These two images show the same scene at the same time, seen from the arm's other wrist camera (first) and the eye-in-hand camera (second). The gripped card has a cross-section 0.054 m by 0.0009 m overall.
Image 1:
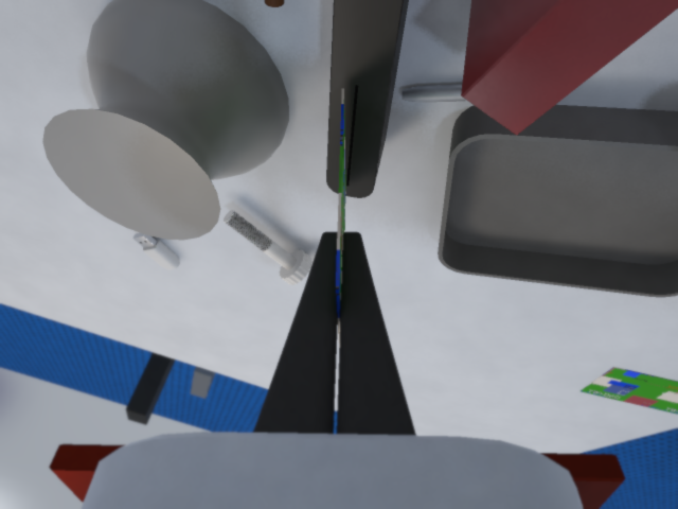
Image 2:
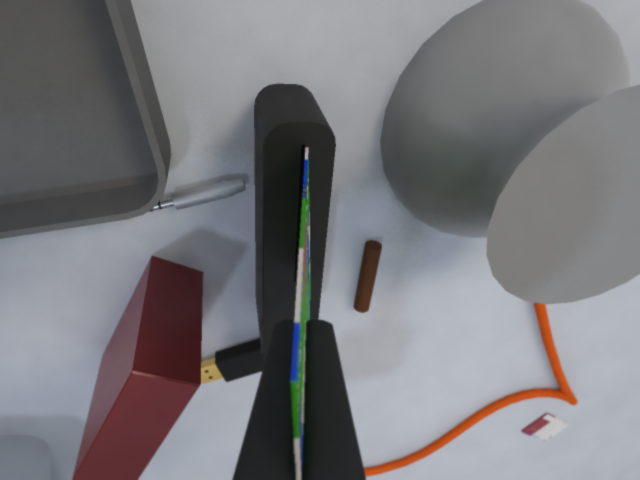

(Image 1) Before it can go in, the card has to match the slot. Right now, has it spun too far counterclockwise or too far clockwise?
counterclockwise

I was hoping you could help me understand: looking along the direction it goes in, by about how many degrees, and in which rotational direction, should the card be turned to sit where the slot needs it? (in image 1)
4° clockwise

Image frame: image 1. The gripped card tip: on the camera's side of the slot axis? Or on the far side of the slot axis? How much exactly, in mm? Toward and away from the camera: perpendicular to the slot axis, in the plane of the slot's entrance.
Far side, 0.6 mm
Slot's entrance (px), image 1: [351, 141]
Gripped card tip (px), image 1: [344, 143]
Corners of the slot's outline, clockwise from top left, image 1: [355, 87], [358, 87], [348, 184], [346, 184]
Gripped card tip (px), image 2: [308, 222]
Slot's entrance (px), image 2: [299, 219]
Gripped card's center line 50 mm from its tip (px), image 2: [304, 332]
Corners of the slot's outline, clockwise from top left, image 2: [301, 147], [305, 147], [297, 278], [294, 279]
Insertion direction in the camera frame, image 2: [-0.19, -0.57, 0.80]
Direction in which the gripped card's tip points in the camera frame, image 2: [0.00, -0.57, 0.82]
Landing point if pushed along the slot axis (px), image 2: [307, 218]
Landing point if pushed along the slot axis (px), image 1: [345, 140]
